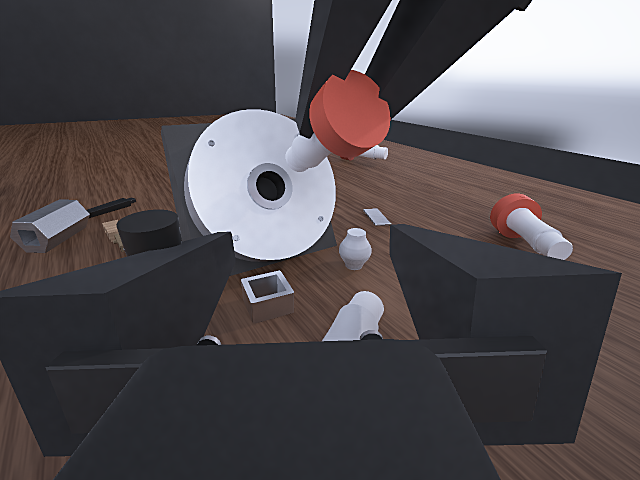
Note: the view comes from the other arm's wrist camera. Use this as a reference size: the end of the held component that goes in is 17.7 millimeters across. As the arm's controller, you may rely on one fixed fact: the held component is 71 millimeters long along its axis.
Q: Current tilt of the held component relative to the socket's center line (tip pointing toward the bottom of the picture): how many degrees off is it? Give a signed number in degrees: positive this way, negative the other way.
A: 0
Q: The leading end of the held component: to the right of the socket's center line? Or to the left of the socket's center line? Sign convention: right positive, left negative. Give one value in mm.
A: 12.2
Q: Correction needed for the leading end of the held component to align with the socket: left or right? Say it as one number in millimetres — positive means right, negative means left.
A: -12.2
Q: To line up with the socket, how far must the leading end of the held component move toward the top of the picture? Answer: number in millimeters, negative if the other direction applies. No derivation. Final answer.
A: -15.2
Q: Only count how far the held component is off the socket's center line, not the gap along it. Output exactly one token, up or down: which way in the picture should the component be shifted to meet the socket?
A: down
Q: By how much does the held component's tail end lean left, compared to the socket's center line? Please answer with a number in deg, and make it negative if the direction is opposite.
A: 0
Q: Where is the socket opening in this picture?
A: [270, 185]
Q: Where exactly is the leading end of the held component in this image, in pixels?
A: [297, 159]
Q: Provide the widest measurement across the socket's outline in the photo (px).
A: 30 px
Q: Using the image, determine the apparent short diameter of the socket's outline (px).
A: 27 px
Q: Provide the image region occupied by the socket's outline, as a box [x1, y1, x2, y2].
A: [256, 171, 284, 200]
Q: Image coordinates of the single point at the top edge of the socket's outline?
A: [271, 171]
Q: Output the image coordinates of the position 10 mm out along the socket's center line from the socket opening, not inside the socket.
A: [276, 181]
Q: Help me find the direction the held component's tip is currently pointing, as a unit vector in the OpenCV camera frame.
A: [-0.46, 0.11, 0.88]
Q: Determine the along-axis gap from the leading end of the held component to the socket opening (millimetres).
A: 16.8 mm
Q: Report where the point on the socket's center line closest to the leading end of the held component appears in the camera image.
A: [279, 179]
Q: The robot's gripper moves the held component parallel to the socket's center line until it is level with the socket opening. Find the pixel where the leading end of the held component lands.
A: [288, 167]
